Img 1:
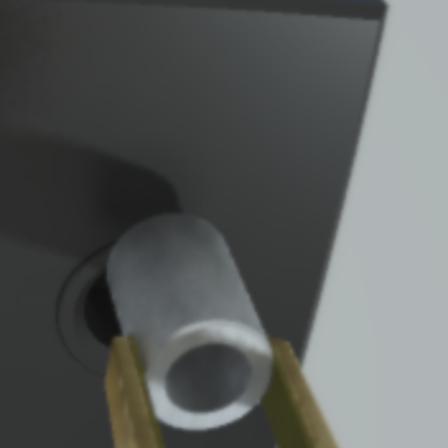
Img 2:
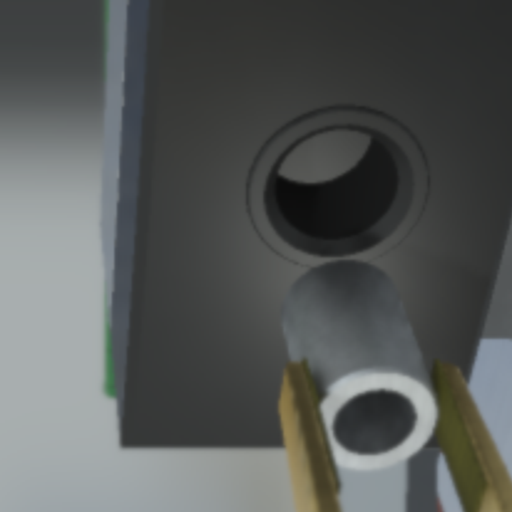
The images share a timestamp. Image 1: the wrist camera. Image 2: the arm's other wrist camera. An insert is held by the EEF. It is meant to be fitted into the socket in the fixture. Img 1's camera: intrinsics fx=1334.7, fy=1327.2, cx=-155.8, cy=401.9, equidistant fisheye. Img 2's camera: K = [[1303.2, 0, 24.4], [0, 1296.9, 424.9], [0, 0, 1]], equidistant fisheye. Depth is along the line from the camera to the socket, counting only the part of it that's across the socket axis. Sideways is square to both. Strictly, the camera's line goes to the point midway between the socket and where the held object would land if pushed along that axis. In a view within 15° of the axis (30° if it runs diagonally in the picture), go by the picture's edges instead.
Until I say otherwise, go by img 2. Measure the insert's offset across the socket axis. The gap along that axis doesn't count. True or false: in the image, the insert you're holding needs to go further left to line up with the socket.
False
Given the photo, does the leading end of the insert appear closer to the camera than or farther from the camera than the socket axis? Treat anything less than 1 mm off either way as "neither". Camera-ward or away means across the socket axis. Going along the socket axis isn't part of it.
farther
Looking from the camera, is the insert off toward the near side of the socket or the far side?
Far side
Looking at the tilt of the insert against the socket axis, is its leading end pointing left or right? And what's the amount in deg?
right, 1 degree
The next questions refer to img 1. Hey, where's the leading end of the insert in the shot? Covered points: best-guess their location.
(168, 266)
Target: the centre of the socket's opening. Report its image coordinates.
(145, 313)
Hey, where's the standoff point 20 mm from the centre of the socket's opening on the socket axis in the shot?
(170, 397)
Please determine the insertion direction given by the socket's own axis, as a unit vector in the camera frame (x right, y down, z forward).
[0.00, -0.64, 0.77]
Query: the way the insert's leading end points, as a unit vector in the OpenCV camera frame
[-0.01, -0.64, 0.77]
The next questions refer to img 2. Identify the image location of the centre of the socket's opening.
(339, 192)
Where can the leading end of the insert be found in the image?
(340, 310)
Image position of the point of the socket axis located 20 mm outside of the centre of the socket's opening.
(369, 268)
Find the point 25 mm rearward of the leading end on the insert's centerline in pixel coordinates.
(374, 421)
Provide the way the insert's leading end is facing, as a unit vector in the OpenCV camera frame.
[0.01, -0.65, 0.76]
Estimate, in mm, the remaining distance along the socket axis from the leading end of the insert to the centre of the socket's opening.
8.8 mm
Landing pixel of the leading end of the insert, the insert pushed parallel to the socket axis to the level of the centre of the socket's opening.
(329, 276)
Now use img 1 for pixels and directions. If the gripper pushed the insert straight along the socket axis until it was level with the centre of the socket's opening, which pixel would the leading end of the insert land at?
(156, 232)
